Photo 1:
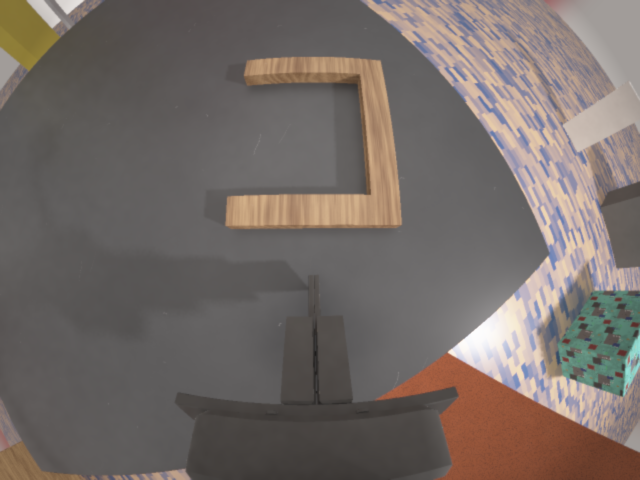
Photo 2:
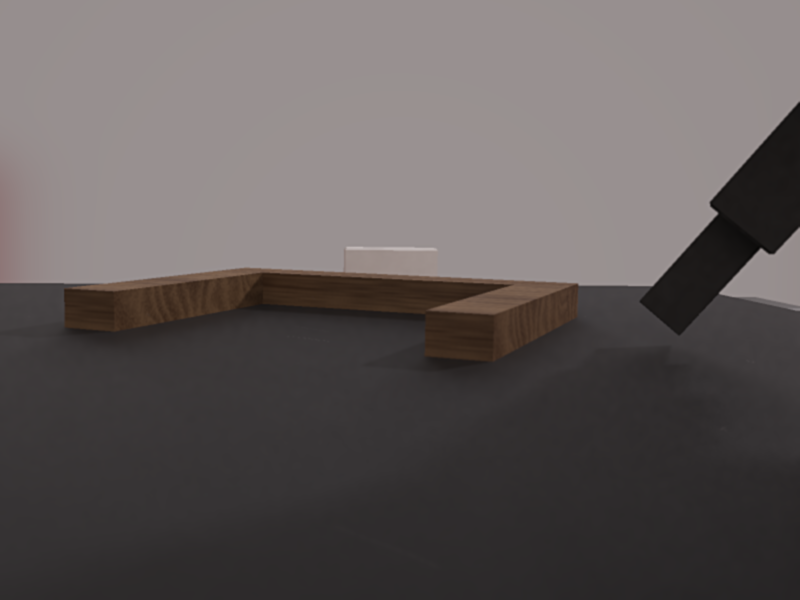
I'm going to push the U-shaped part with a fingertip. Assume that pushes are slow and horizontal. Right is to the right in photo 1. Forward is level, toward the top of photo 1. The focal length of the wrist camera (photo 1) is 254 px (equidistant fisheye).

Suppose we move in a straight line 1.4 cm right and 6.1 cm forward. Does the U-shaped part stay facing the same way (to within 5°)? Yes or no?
Yes

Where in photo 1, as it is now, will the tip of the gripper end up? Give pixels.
(334, 192)
